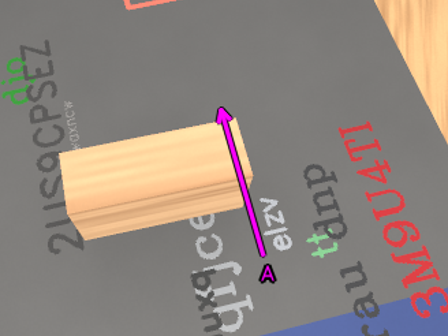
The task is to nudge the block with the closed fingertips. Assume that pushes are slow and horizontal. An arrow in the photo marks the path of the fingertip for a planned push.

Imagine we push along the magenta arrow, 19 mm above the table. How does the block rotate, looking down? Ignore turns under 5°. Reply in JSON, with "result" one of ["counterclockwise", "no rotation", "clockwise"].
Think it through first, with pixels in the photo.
The push goes from (263, 254) to (221, 109).
In the photo, it goes mostly up.
The center of mass is at (156, 182).
The push's line passes right of the center of mass.
Pushing up, right of the center of mass, turns it counterclockwise.
Answer: {"result": "counterclockwise"}
